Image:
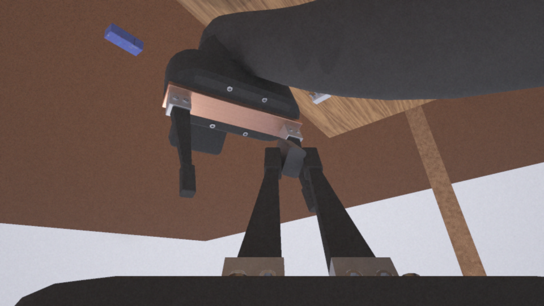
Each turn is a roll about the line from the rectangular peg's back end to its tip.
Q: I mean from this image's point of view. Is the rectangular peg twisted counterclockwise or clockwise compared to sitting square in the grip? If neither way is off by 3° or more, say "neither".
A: Clockwise

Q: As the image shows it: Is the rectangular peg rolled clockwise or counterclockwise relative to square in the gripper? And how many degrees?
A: Clockwise, 18°

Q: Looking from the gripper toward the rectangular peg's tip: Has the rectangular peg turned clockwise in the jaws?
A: Yes

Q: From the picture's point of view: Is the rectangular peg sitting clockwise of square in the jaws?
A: Yes
